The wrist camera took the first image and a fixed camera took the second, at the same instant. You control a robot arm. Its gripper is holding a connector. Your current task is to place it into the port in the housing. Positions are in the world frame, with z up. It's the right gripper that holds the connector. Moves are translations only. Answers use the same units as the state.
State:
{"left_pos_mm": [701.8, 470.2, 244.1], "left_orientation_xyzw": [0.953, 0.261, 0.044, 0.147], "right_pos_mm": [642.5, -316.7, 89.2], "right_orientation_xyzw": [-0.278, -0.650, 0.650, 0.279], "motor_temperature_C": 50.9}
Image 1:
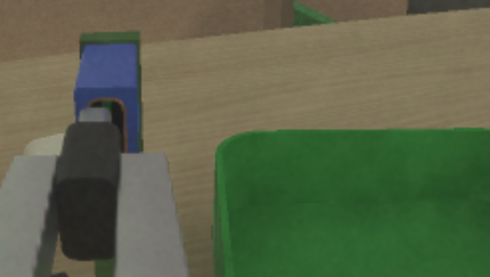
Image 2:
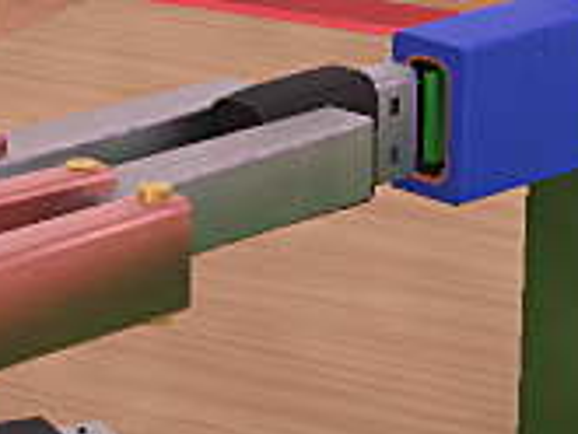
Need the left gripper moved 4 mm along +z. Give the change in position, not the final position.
[0.0, 0.0, 4.0]
